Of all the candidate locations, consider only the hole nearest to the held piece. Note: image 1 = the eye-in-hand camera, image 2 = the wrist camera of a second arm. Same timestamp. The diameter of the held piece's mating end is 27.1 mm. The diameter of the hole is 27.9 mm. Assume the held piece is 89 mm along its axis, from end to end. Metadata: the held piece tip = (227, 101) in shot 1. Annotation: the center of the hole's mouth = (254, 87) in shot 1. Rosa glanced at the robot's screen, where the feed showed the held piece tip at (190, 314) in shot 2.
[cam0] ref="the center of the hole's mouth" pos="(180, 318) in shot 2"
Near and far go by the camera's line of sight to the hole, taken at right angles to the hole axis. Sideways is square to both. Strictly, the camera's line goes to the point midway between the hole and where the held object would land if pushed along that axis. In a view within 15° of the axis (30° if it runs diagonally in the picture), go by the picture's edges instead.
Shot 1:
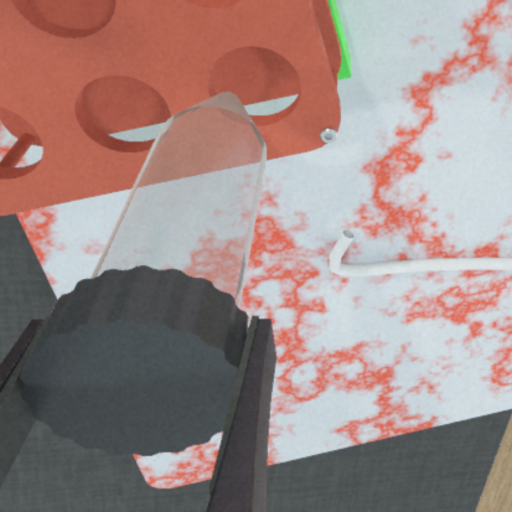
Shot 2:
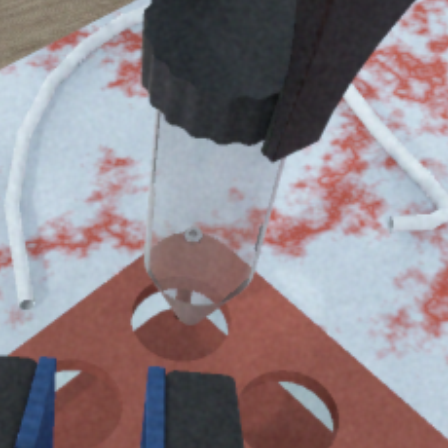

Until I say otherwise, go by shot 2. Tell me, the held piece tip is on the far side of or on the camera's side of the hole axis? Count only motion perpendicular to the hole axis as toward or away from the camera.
camera's side

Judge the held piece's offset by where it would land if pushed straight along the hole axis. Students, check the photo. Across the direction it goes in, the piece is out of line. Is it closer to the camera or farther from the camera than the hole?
Closer
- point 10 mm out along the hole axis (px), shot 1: (250, 104)
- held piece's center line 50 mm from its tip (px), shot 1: (189, 223)
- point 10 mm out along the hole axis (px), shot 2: (184, 297)
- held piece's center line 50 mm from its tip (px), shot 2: (213, 182)
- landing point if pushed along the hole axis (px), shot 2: (186, 337)
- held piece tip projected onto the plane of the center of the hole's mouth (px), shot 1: (233, 82)

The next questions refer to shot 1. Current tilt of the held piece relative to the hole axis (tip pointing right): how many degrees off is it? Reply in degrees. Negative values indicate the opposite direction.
0.0

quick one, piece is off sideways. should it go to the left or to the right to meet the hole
to the right

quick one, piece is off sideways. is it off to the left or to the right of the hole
to the left
